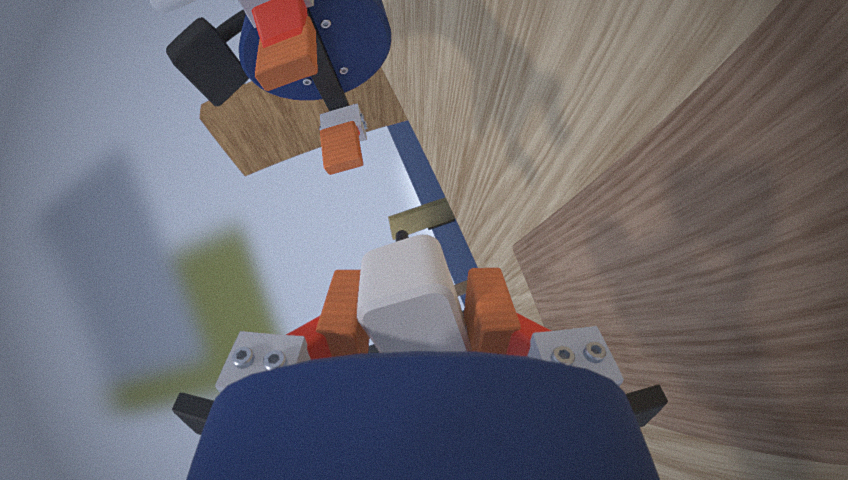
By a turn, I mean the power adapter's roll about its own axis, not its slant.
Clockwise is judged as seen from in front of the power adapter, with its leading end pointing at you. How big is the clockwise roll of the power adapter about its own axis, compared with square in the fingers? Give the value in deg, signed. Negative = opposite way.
17
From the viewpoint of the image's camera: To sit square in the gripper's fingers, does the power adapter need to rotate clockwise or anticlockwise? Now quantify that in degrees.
17 deg clockwise
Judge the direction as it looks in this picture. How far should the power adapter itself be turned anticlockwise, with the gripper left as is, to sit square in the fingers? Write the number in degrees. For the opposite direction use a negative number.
-17
